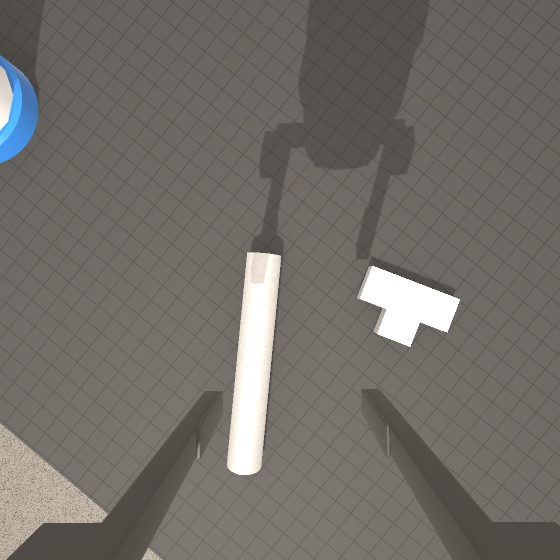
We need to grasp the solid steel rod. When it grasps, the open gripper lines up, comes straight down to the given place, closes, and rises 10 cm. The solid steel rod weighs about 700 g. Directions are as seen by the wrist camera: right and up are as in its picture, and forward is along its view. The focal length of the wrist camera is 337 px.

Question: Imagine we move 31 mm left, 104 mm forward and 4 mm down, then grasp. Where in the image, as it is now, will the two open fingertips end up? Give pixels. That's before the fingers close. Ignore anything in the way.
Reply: (205, 359) and (288, 358)

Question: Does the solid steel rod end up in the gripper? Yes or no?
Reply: Yes

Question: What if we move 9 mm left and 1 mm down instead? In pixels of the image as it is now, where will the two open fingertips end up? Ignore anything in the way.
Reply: (203, 405) and (341, 404)

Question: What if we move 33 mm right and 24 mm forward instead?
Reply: (290, 386) and (411, 385)
